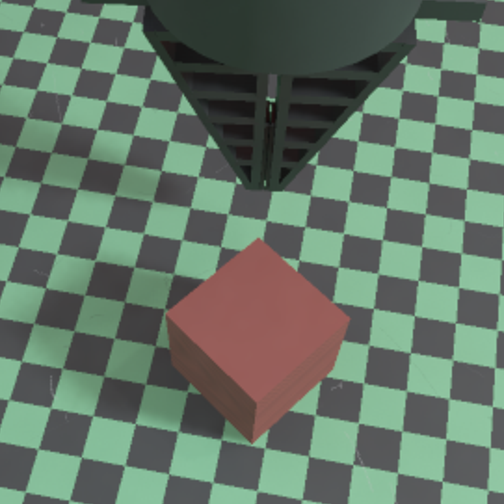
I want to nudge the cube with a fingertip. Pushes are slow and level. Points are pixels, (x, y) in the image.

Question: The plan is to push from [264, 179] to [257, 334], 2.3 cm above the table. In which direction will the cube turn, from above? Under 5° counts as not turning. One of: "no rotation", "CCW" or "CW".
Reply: no rotation

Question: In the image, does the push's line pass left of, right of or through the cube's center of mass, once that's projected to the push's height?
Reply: Through it

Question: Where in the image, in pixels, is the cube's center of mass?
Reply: [255, 343]

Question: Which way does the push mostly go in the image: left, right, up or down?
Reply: down
